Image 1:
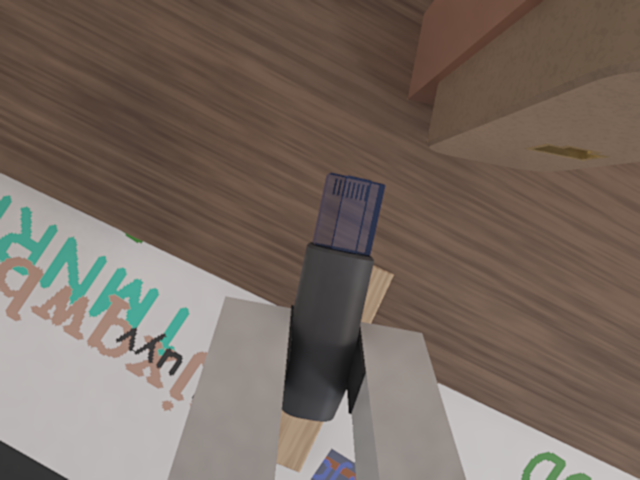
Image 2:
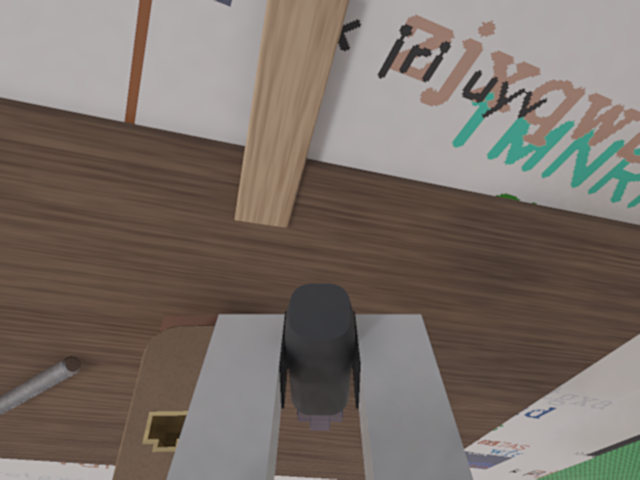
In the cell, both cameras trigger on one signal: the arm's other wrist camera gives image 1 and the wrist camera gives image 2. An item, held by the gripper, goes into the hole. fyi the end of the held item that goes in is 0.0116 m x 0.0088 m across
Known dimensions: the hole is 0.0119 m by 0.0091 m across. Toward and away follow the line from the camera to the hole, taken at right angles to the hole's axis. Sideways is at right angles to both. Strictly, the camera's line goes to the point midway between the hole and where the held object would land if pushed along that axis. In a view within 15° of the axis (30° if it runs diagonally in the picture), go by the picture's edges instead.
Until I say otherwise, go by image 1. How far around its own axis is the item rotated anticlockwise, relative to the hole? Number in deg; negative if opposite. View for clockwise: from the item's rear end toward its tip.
-1
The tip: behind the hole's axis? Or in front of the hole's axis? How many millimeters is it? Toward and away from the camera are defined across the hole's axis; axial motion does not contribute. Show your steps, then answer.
Image 1: tip at (355, 178), hole at (565, 152)
Image 2: tip at (319, 410), hole at (170, 427)
Let g be the gap along the axis, d the offset away from image 1's camera, and s the offset to the right in image 1
s ≈ -41.2 mm
In image 1 it looks 9.7 mm out along the axis: 0.98 g + 0.18 d + 0.03 s = 9.7
In image 2 it looks -21.5 mm out along the axis: 0.44 g + 0.83 d + 0.35 s = -21.5
Solving: g = 14.1 mm, d = -16.0 mm
Final answer: 16.0 mm in front
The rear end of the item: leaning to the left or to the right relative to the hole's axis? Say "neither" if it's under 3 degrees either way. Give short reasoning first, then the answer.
Tip at (355, 178)
30 mm back along its center line: (325, 318)
If it were straight, that would be at (328, 319)
The difference has a component of 3.2 px to the left
At about 4.65 px/mm, that's 3.2 / 4.65 = 0.7 mm
Its rear end leans asin(0.7 / 30) = 1° that way, so its tip points to the right
Final answer: neither
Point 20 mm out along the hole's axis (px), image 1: (546, 243)
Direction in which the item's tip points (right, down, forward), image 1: [0.21, -0.98, -0.06]
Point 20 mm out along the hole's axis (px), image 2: (150, 400)
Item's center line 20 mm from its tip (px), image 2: (319, 377)
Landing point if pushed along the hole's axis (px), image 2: (321, 428)
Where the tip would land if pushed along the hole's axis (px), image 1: (368, 110)
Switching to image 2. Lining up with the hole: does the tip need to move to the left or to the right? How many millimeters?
39.1 mm left
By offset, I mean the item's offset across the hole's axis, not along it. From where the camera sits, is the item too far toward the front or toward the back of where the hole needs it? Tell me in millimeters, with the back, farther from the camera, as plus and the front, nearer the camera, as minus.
-20.6 mm
